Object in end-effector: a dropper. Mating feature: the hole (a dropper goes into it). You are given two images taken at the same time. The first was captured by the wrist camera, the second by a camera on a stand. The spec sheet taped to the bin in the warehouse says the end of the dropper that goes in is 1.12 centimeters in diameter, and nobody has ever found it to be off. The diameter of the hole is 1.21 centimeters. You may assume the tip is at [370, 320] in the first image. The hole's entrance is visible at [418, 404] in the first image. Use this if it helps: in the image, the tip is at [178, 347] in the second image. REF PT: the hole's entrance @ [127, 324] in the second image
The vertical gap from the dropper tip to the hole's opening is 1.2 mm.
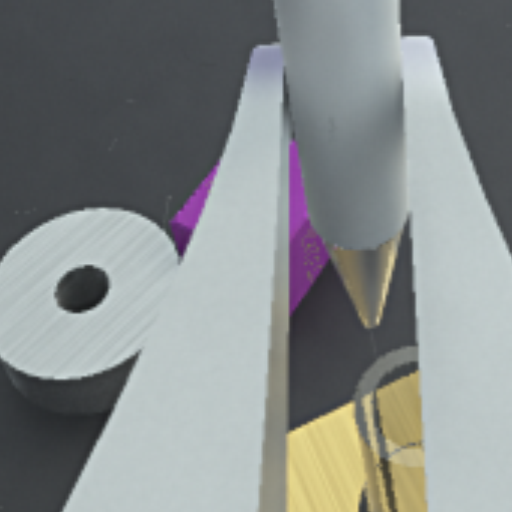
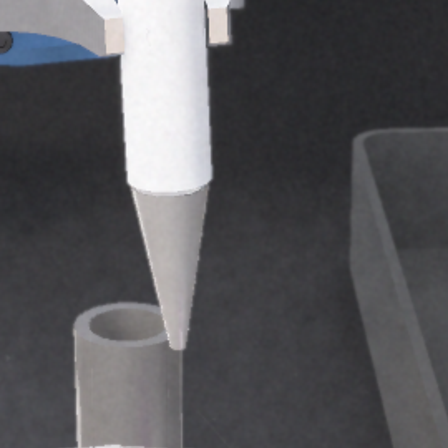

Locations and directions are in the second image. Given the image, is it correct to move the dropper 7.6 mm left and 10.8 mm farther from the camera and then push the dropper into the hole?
Yes. It's already straight, so go ahead.
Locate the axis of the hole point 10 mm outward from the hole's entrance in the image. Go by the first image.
[413, 363]
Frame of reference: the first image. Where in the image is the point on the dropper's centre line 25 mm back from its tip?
[359, 213]
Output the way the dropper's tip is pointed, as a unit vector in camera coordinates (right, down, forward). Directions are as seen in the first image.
[0.05, 0.69, 0.72]
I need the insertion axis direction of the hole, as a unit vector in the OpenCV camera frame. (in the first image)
[0.08, 0.71, 0.70]
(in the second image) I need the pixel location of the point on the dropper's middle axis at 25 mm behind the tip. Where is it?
[170, 189]
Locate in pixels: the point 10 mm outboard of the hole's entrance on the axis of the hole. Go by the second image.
[126, 265]
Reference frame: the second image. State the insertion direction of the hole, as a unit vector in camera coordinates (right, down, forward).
[0.05, 0.94, 0.33]
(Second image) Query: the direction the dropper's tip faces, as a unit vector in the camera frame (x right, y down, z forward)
[0.08, 0.95, 0.30]
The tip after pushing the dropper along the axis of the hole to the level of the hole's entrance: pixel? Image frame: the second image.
[178, 354]
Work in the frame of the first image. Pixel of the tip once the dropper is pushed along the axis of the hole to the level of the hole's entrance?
[371, 325]
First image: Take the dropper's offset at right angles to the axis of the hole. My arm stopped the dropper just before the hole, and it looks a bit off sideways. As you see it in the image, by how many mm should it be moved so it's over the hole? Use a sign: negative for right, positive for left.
-4.6 mm
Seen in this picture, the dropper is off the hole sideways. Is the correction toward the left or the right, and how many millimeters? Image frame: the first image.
Toward the right, 4.6 mm
